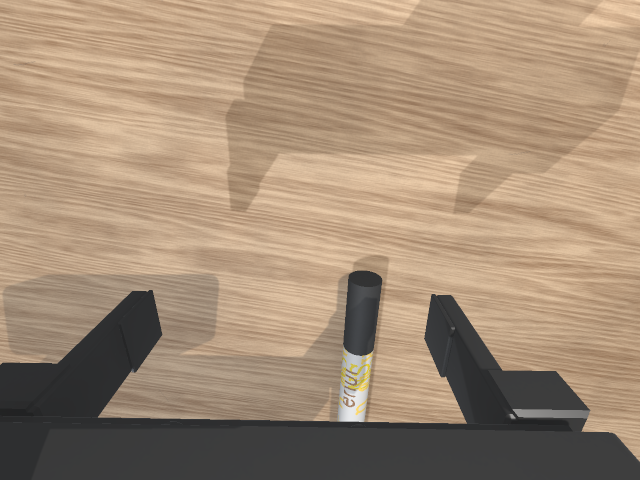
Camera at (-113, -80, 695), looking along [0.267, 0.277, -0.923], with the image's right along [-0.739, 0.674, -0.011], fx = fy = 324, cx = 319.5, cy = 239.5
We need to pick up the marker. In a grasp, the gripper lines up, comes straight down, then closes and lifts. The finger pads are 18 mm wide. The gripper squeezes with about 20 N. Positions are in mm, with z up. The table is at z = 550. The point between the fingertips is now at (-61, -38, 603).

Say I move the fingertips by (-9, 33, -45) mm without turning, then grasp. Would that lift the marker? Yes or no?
Yes
